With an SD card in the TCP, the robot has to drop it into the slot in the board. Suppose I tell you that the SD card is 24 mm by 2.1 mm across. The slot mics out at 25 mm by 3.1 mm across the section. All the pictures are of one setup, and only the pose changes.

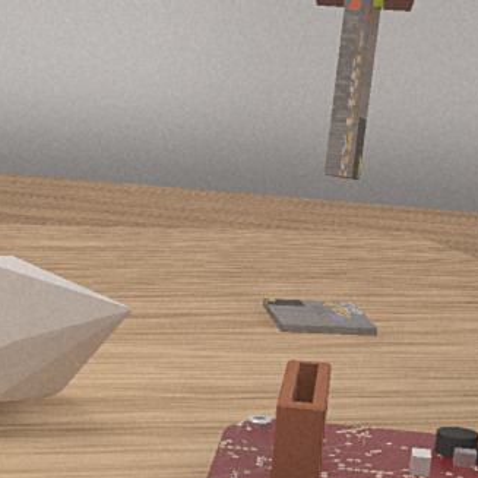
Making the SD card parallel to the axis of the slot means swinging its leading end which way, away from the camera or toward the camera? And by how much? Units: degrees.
away, 6 deg

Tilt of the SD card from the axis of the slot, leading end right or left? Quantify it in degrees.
left, 1 deg

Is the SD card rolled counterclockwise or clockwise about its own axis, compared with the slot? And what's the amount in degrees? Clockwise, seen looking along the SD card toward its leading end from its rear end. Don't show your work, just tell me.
clockwise, 7 deg

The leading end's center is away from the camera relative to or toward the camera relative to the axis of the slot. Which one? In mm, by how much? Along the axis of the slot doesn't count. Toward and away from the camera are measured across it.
away, 2.4 mm
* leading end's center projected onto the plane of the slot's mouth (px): [322, 379]
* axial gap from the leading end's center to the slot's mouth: 30.1 mm

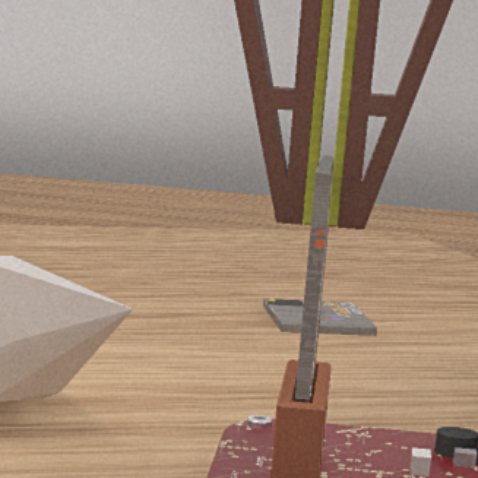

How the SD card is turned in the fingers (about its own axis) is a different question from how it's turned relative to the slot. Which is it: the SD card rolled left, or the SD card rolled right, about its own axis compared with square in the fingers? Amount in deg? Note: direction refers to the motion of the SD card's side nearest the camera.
0 deg

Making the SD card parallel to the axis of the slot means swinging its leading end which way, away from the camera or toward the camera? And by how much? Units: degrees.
0 deg

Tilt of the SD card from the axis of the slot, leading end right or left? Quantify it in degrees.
0 deg

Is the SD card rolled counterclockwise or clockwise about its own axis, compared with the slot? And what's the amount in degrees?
0 deg

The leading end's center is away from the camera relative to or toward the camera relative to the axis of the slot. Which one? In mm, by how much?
0.0 mm
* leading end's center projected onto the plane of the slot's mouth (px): [305, 381]
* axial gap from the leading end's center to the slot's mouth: 0.1 mm

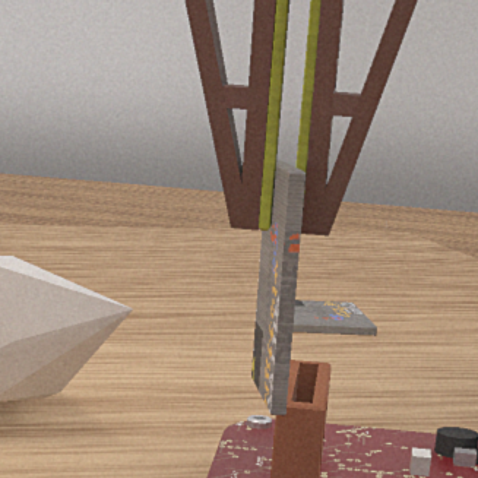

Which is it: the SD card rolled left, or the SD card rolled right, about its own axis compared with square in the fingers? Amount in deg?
right, 11 deg

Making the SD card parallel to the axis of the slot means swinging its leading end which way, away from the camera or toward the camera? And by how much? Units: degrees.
away, 2 deg

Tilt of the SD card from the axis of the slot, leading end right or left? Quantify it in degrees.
0 deg

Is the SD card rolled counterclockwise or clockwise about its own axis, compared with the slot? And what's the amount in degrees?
counterclockwise, 11 deg

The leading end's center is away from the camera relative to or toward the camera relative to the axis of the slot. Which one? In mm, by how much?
toward, 12.9 mm
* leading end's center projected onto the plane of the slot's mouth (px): [267, 400]
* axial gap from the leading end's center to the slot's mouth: 0.6 mm

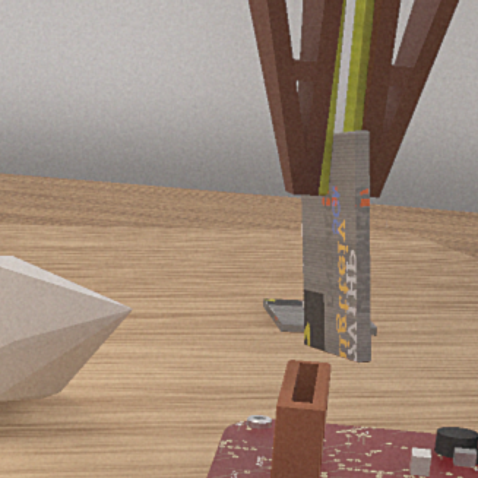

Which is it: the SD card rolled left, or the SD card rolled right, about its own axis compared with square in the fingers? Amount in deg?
0 deg

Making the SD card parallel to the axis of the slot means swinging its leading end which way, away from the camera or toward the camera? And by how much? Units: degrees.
away, 5 deg

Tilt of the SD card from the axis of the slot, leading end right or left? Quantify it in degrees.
right, 7 deg

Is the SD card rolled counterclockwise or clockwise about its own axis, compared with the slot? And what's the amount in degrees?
counterclockwise, 21 deg

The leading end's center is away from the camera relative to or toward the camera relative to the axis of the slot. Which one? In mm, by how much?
away, 2.2 mm
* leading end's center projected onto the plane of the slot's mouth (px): [333, 380]
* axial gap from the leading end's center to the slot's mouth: 4.3 mm

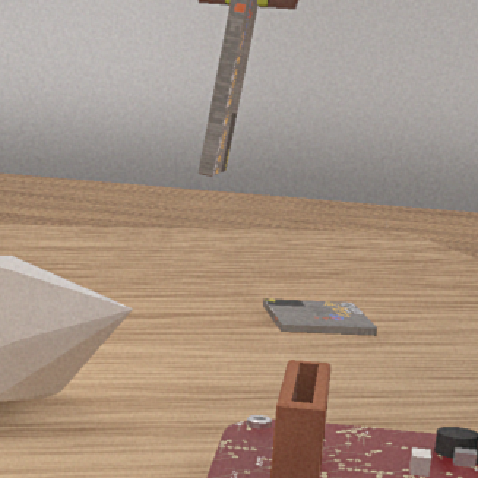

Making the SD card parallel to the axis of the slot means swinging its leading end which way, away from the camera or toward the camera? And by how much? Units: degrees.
away, 3 deg

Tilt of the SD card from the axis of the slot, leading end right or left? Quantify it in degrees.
left, 7 deg

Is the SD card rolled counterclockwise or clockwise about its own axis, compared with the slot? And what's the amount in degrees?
counterclockwise, 1 deg

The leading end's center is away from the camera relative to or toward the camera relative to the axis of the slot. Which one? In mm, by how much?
away, 3.1 mm
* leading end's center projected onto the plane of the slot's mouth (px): [199, 368]
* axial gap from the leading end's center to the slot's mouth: 29.4 mm

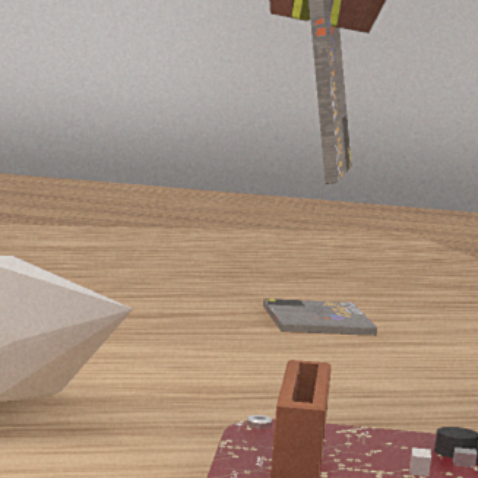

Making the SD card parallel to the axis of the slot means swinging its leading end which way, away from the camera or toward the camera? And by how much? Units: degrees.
away, 1 deg

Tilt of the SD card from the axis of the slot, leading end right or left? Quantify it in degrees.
right, 11 deg

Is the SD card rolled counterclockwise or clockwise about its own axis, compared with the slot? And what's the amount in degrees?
clockwise, 4 deg

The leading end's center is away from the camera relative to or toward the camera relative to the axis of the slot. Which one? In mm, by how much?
away, 28.3 mm
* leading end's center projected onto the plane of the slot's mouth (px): [322, 343]
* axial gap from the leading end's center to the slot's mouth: 27.7 mm
